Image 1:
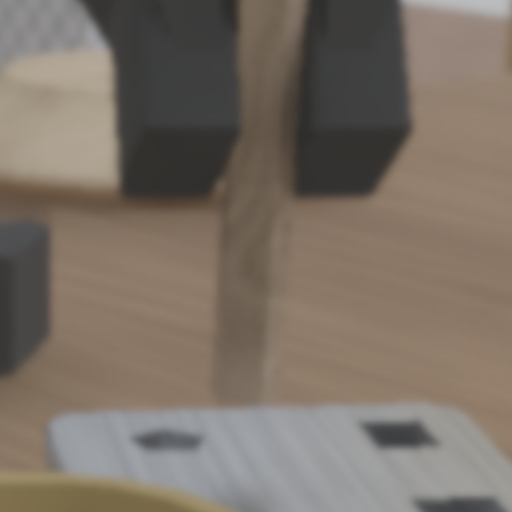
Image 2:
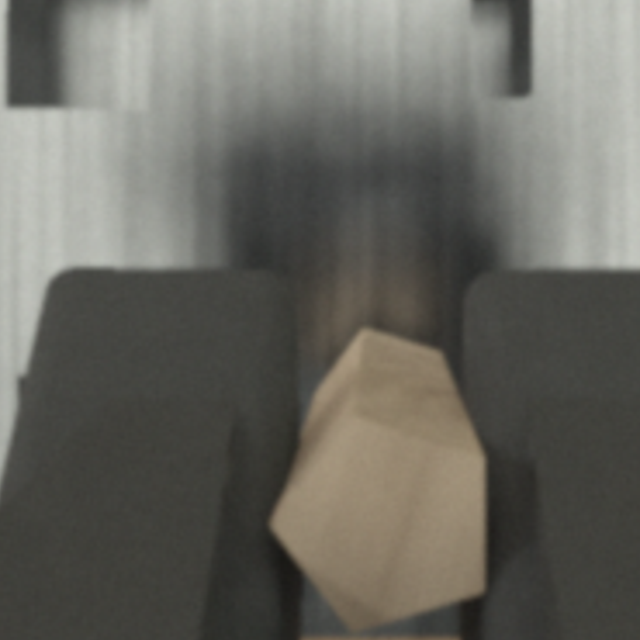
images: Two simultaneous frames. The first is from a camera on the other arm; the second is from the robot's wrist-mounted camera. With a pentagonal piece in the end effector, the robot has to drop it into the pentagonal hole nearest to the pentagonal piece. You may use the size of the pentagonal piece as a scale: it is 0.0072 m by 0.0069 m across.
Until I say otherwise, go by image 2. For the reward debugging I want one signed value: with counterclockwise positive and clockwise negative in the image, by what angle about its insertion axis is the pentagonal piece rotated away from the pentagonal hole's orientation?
-18°
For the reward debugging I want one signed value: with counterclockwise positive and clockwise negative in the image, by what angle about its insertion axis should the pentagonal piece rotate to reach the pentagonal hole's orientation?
18°
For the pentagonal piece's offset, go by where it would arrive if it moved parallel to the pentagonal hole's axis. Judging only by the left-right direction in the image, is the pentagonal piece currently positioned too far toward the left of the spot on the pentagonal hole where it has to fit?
Yes
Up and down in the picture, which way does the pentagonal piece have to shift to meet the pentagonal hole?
Down
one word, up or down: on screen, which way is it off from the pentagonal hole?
up
